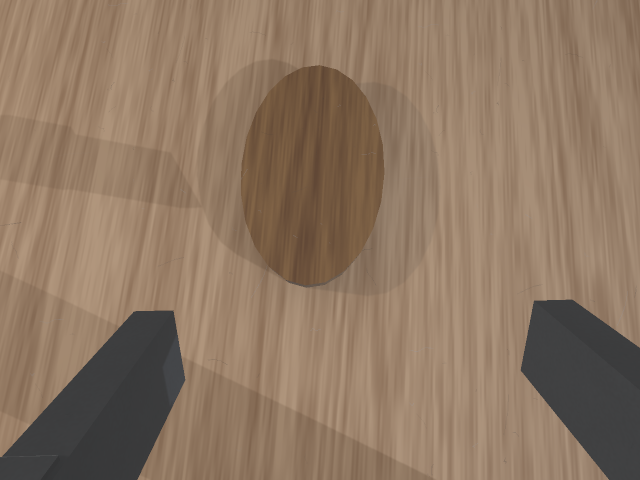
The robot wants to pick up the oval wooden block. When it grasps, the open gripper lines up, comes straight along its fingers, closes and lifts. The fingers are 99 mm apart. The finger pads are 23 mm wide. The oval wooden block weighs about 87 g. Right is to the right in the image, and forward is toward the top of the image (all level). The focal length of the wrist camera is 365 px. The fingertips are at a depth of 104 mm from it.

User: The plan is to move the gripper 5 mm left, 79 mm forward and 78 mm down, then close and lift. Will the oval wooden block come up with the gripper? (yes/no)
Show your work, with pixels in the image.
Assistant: Open fingertips: (235, 179) and (419, 174)
Their height above the table: 17 mm
Way in: clear.
The fingers overlap it by 10 mm from their tips.
Width at the pads: 75 mm
Once gripped, the pads press on it head-on.
Weight: about 87 g
Center of mass: (313, 175)
The pads can hold that.
Answer: yes
